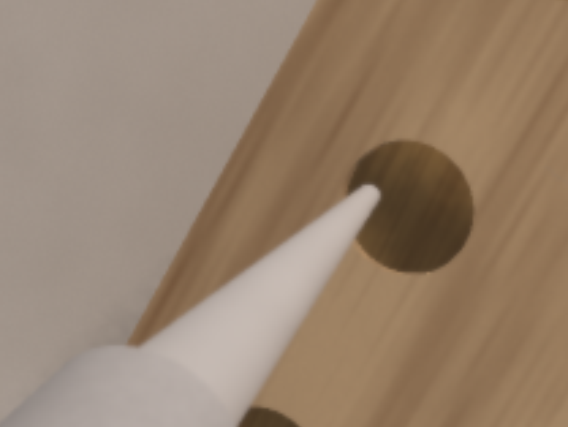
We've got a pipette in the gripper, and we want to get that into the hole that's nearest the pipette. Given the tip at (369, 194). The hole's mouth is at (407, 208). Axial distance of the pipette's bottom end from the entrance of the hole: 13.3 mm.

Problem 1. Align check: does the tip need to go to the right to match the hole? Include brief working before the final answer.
Tip at (369, 194), hole at (407, 208)
Gap along the axis ≈ 13.3 mm
Pushed straight in, it lands at (398, 190)
Its miss has a component of 7.8 px to the left
Scale that way ≈ 8.47 px/mm
Offset = 7.8 / 8.47 = 0.9 mm
Answer: yes
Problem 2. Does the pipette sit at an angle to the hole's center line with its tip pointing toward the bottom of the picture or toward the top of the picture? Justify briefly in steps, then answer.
Tip at (369, 194)
30 mm back along its center line: (260, 311)
If it were straight, that would be at (285, 204)
The difference has a component of 108.5 px toward the bottom of the picture
At about 10.99 px/mm, that's 108.5 / 10.99 = 9.9 mm
Its tail end leans asin(9.9 / 30) = 19° that way, so its tip points toward the top of the picture
Answer: up
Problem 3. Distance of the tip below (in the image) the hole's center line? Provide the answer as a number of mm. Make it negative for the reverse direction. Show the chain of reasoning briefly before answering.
Tip at (369, 194), hole at (407, 208)
Gap along the axis ≈ 13.3 mm
Pushed straight in, it lands at (398, 190)
Its miss has a component of 17.7 px toward the top of the picture
Scale that way ≈ 8.61 px/mm
Offset = 17.7 / 8.61 = 2.1 mm
Answer: -2.1
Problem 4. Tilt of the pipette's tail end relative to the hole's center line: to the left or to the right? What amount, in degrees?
left, 7 deg
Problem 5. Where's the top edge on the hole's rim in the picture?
(403, 140)
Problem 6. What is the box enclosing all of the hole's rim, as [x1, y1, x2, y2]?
[341, 140, 473, 275]
